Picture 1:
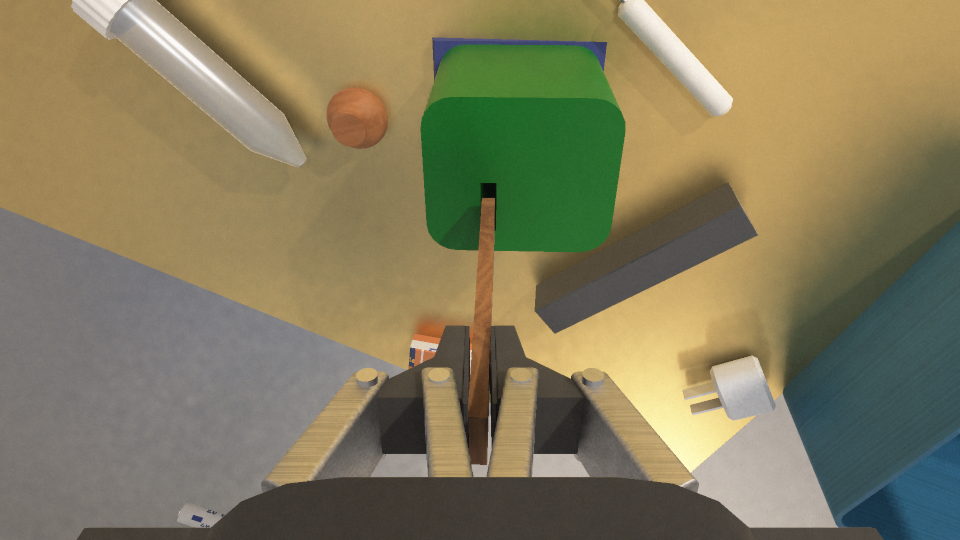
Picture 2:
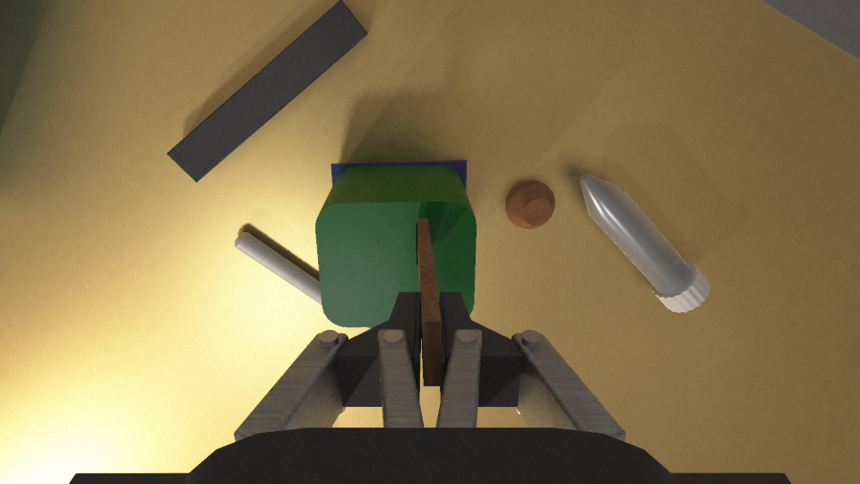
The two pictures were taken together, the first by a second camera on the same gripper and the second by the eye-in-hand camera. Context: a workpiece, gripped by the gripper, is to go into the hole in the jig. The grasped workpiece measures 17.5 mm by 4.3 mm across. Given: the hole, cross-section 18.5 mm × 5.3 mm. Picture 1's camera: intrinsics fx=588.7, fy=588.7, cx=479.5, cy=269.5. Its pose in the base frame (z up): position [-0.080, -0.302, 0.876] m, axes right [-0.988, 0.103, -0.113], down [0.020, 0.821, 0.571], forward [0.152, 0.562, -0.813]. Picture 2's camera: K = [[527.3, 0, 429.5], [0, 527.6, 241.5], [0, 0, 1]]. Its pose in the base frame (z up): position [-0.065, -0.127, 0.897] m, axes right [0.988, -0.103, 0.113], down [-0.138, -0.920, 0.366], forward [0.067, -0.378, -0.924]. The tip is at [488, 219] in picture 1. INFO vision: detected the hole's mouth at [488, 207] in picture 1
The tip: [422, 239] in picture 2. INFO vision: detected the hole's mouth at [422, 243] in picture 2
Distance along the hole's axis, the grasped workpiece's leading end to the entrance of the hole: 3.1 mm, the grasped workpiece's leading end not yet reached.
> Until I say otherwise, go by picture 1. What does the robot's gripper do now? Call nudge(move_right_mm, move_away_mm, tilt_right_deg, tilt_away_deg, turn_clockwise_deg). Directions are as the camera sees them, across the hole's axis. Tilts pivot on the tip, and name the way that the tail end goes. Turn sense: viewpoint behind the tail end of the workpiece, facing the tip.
nudge(-0.2, -3.0, 0, -4, 0)
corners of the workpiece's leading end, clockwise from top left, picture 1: [482, 197], [494, 197], [494, 240], [482, 240]
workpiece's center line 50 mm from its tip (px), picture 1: [483, 321]
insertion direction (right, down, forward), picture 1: [0.04, -0.57, 0.82]
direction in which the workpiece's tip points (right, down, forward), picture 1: [0.04, -0.62, 0.78]
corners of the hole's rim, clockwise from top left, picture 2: [415, 222], [429, 221], [429, 264], [416, 264]
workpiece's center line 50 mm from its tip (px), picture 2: [426, 289]
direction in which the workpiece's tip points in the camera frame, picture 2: [-0.04, -0.31, 0.95]
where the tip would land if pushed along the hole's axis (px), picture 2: [422, 236]
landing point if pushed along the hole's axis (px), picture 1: [488, 215]

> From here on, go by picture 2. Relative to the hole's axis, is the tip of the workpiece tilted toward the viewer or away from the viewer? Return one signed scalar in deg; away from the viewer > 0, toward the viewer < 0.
+4

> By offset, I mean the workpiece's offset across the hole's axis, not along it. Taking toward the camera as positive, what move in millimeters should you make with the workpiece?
-3.0 mm

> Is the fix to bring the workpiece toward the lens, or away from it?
Away from the lens, 3.0 mm.
